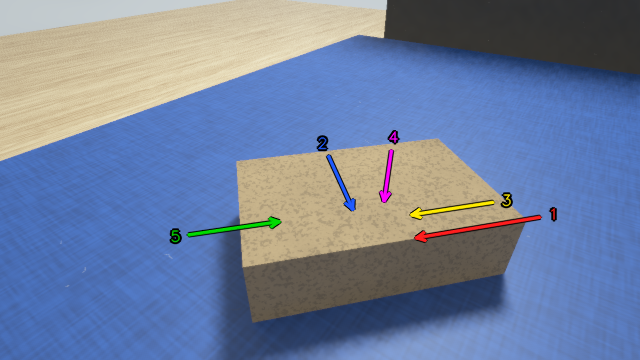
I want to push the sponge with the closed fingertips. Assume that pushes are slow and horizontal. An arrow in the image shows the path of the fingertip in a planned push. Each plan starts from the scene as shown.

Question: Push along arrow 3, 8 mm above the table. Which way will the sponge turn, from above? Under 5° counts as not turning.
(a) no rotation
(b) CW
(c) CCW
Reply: a

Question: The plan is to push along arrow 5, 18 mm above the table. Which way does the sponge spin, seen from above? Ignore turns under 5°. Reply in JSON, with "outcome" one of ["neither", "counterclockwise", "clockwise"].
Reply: {"outcome": "neither"}

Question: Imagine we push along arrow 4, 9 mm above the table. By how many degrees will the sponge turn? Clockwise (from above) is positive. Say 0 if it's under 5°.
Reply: 10

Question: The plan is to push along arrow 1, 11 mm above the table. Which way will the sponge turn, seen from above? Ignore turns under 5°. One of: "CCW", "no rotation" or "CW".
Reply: CW
